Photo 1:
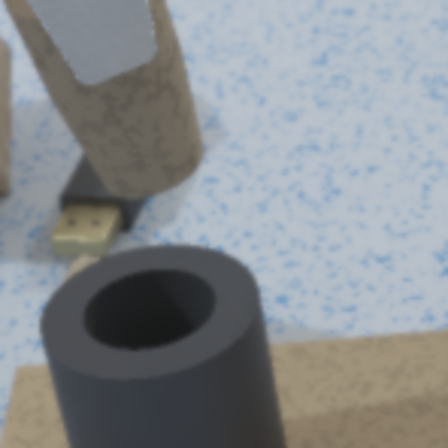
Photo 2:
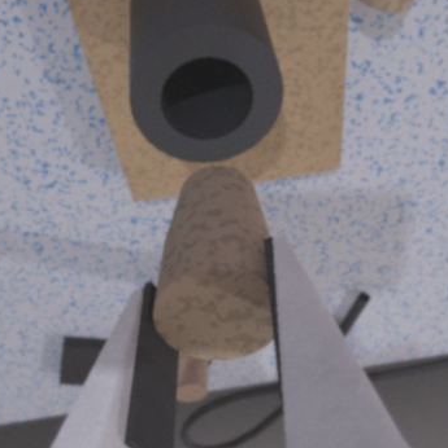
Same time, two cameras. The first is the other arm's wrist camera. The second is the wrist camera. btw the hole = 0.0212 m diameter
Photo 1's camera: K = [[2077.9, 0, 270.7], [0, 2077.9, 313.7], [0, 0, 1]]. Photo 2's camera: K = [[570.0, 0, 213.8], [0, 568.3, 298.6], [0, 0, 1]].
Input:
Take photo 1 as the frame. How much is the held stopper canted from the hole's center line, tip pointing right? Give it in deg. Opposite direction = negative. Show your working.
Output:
Tip at (153, 164)
10 mm back along its center line: (131, 111)
If it were straight, that would be at (142, 107)
The difference has a component of 10.9 px left
At about 6.89 px/mm, that's 10.9 / 6.89 = 1.6 mm
Its rear end leans asin(1.6 / 10) = 9° that way, so its tip points right
Answer: 9

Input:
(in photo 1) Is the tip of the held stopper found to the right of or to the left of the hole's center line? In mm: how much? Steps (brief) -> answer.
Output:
Tip at (153, 164), hole at (149, 308)
Gap along the axis ≈ 26.8 mm
Pushed straight in, it lands at (182, 308)
Its miss has a component of 32.9 px right
Scale that way ≈ 6.41 px/mm
Offset = 32.9 / 6.41 = 5.1 mm
Answer: Right, 5.1 mm

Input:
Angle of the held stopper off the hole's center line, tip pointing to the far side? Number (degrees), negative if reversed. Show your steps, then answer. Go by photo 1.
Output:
If it were straight, the held stopper would be seen about 58° from end-on
It's seen about 57° from end-on
Its rear end leans 58 - 57 = 1° to the near side, so its tip points to the far side
Answer: 1

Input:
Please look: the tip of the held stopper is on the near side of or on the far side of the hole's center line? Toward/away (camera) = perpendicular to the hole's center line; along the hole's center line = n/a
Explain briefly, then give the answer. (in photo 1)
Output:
Photo 1: tip at (153, 164), hole at (149, 308)
Photo 2: tip at (217, 198), hole at (207, 101)
Let g be the gap along the axis, d the offset away from photo 1's camera, and s the offset to the right in photo 1
s ≈ 5.1 mm
In photo 1 it looks 20.7 mm out along the axis: 0.81 g + 0.58 d - 0.01 s = 20.7
In photo 2 it looks -0.6 mm across the axis (right is positive): 0.98 d + 0.22 s = -0.6
Solving: g = 26.9 mm, d = -1.8 mm
Answer: Near side
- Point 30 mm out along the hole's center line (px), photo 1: (114, 147)
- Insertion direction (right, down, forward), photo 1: [0.14, 0.79, 0.59]
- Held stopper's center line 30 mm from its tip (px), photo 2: (218, 300)
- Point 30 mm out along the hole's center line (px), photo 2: (219, 189)
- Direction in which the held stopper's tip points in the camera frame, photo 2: [0.00, -0.70, 0.72]
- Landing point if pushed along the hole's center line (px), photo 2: (207, 121)

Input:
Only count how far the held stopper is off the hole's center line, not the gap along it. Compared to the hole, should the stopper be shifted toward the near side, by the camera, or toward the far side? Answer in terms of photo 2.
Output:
Toward the near side, 5.4 mm.

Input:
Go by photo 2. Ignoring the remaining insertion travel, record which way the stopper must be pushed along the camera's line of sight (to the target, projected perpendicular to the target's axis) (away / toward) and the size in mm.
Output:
Toward, 5.4 mm
